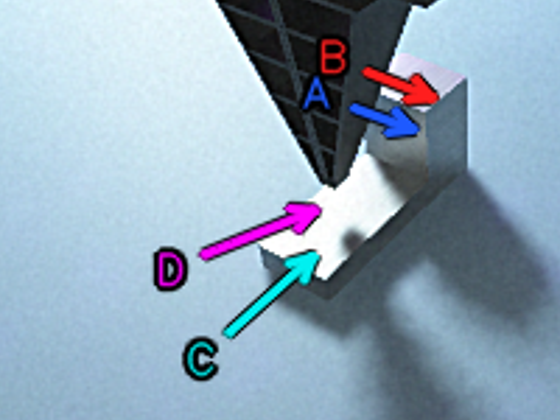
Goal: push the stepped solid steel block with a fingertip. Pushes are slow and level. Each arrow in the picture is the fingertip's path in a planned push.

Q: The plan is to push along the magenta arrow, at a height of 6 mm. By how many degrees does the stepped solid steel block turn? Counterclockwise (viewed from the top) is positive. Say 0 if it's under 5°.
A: 8
